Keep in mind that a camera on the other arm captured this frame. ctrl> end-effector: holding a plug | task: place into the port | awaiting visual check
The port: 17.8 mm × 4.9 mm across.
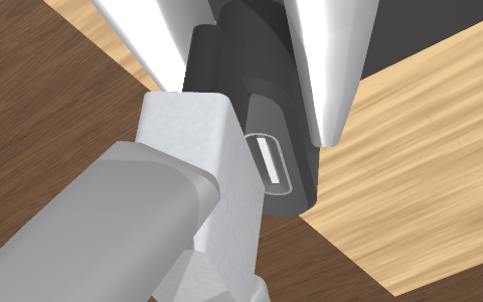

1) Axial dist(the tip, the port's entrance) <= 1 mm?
yes
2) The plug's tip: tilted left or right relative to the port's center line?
right
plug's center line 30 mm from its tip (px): (190, 272)
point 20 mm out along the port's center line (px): (258, 278)
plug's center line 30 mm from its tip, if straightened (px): (198, 271)
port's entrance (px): (268, 166)
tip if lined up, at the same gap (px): (268, 167)
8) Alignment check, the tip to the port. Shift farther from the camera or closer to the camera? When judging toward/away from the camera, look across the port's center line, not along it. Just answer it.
farther
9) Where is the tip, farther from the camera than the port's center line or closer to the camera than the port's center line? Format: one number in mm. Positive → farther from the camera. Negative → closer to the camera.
-24.0
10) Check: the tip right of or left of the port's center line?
left
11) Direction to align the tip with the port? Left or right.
right
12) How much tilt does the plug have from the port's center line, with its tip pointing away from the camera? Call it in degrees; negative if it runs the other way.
-1
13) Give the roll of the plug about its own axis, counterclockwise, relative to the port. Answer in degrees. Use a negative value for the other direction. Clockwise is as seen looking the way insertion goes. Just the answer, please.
1
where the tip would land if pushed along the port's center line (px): (223, 64)
